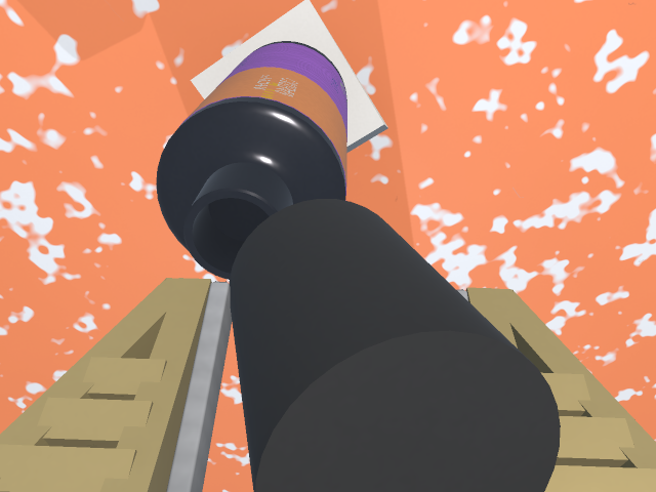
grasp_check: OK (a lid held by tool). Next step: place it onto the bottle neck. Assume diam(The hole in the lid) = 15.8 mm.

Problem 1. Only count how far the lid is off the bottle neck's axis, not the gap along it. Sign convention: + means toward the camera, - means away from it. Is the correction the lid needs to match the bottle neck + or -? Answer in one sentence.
The correction is -.
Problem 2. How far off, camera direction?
6 mm too close to the camera.
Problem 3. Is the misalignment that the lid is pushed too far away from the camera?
No
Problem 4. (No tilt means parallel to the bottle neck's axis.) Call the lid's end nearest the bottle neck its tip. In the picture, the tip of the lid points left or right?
left
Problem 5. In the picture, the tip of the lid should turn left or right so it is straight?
right
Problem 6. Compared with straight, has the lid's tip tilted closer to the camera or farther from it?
Farther from the camera.
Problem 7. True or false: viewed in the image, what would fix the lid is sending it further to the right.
False
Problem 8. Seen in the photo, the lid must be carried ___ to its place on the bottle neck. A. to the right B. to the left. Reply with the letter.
B
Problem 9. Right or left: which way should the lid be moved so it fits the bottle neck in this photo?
left
